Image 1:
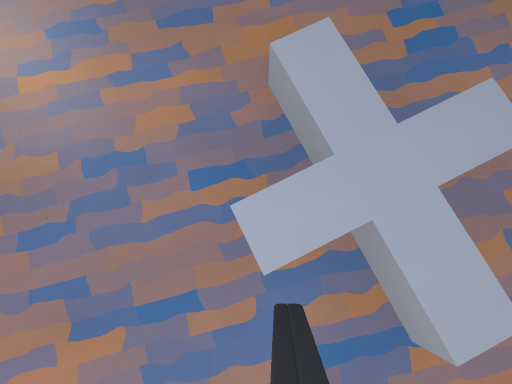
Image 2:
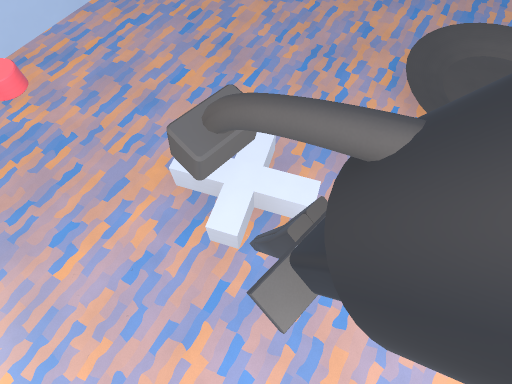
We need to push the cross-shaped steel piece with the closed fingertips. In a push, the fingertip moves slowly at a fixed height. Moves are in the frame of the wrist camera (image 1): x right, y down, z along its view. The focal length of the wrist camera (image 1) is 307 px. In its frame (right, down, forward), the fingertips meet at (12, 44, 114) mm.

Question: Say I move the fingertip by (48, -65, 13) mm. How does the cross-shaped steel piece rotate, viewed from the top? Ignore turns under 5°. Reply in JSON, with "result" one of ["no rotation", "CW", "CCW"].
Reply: {"result": "no rotation"}
